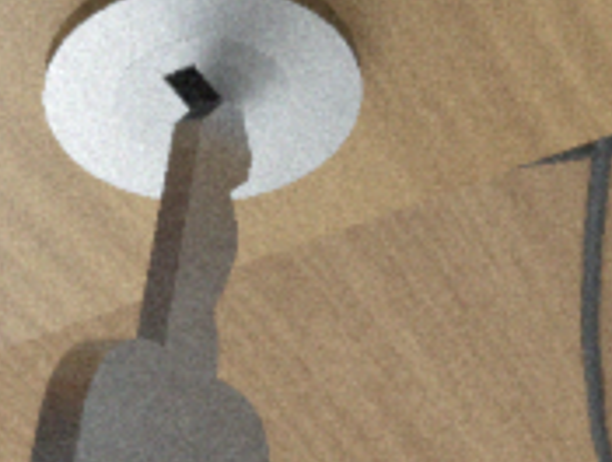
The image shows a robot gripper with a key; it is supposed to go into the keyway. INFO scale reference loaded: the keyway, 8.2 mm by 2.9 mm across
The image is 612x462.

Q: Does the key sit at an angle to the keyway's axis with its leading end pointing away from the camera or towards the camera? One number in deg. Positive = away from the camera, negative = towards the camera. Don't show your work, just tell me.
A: -19
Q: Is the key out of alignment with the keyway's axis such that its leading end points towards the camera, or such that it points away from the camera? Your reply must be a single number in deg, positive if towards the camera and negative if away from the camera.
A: 19
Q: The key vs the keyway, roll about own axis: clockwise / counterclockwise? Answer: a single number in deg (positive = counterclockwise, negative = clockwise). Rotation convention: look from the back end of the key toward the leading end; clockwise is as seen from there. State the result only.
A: 1
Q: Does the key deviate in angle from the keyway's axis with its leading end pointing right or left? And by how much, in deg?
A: Right, 11°
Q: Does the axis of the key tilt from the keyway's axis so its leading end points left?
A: No
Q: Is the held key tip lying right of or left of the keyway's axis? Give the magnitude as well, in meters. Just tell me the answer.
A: Right, 0.0014 m
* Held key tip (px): [220, 107]
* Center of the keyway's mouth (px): [202, 100]
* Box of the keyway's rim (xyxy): [160, 62, 243, 136]
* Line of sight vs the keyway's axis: 47°
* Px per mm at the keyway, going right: 12.7
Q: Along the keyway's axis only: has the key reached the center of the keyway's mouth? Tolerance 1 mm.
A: Yes
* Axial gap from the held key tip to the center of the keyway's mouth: 0.0008 m
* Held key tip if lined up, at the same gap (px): [202, 107]
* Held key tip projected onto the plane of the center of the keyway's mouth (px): [220, 99]
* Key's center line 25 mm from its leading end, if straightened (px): [232, 379]
